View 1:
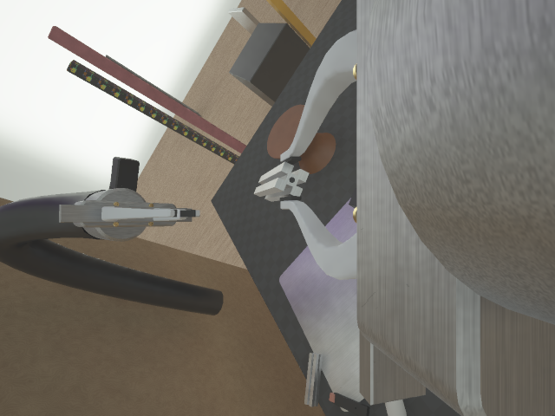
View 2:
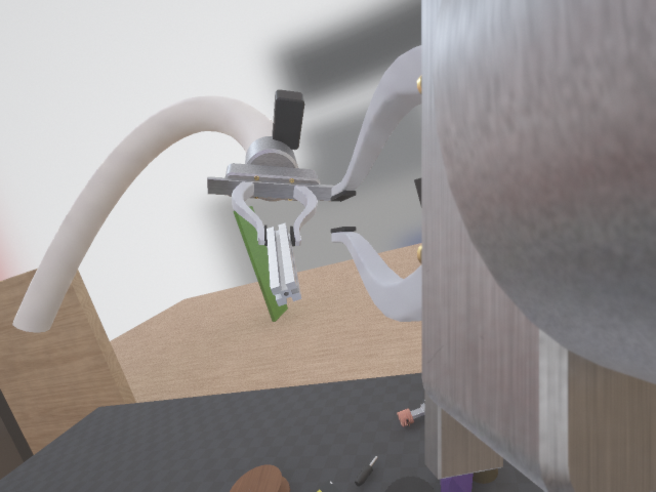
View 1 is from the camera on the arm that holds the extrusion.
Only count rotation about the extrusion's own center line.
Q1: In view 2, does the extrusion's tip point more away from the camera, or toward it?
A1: Toward

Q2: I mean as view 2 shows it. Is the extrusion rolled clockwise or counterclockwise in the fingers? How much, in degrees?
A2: 23° counterclockwise

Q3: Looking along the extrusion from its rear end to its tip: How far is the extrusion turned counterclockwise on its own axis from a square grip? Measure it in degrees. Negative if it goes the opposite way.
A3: -23
